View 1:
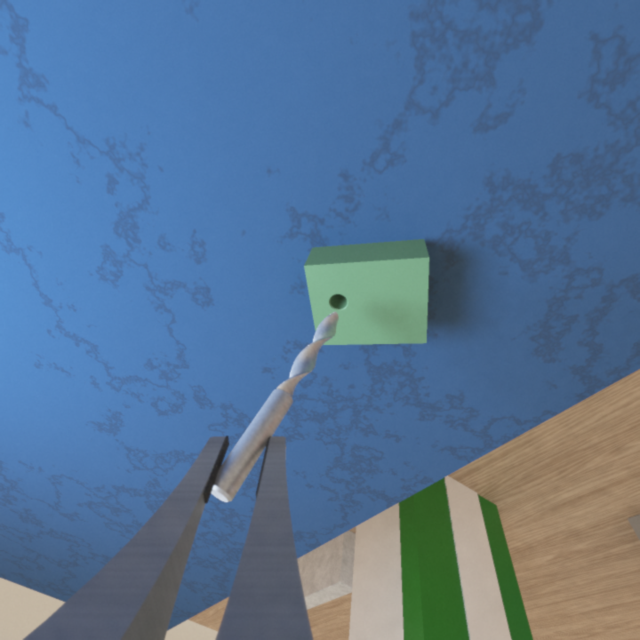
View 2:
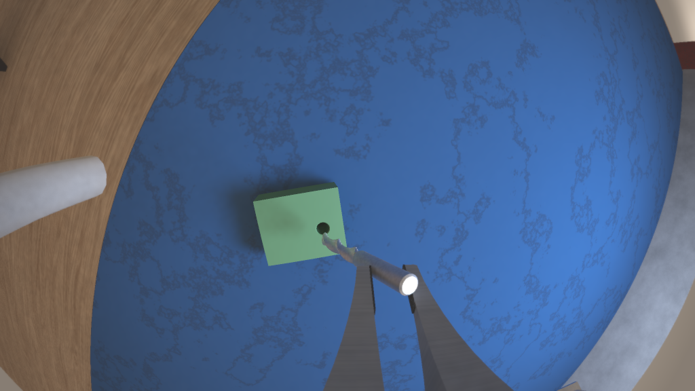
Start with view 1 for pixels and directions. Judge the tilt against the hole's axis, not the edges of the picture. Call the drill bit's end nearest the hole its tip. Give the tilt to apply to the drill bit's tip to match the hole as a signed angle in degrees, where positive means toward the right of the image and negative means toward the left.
-15°
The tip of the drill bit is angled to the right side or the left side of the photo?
It is angled to the right side.
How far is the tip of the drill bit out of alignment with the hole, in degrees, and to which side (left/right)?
15 degrees, right
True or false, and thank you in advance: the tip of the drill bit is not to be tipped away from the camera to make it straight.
False
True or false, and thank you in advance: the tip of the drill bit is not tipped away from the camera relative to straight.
True
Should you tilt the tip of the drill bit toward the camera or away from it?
away
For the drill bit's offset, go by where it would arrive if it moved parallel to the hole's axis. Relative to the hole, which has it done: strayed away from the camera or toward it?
toward
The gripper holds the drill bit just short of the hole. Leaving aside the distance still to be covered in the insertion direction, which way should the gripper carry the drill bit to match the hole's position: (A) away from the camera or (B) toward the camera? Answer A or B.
A
